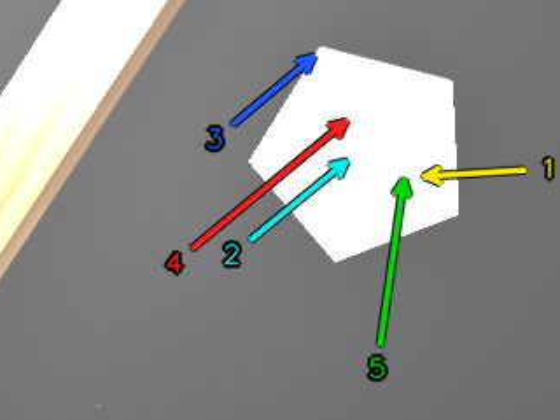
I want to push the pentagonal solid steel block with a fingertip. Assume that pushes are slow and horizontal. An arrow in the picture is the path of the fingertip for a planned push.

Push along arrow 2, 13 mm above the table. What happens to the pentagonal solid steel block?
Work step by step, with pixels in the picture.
The push goes from (251, 239) to (345, 161).
In the picture, it goes mostly right.
The center of mass is at (362, 150).
The push's line passes through the center of mass.
Pushing right, through the center of mass, slides it with almost no turn.
Answer: It slides along with almost no turn.
